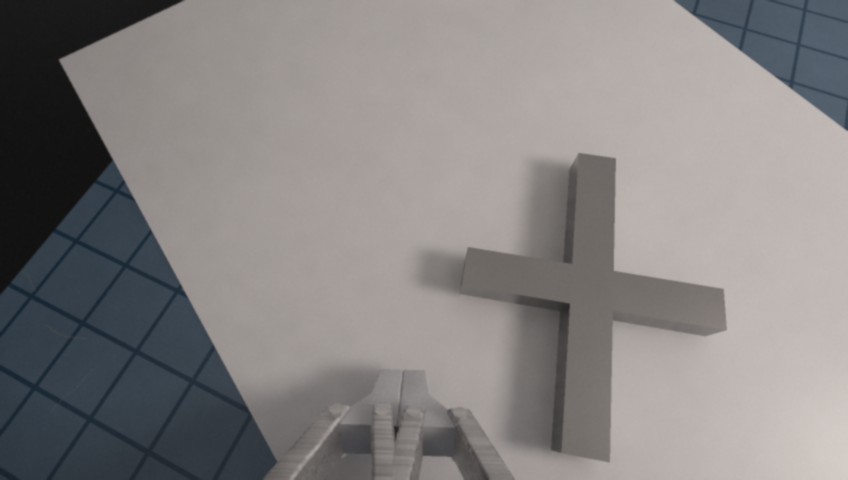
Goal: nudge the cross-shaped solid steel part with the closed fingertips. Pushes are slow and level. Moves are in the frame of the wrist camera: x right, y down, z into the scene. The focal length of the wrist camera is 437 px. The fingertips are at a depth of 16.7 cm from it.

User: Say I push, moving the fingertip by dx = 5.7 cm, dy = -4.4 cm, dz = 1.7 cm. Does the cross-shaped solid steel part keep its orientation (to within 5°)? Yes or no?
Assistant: No

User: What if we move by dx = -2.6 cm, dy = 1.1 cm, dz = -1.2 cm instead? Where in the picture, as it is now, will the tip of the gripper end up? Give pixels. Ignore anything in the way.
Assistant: (329, 425)

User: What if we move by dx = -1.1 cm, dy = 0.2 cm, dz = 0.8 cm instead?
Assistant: (375, 382)

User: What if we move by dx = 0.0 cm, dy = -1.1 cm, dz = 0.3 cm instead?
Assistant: (403, 353)

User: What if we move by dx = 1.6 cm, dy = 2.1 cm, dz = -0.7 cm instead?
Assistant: (446, 446)
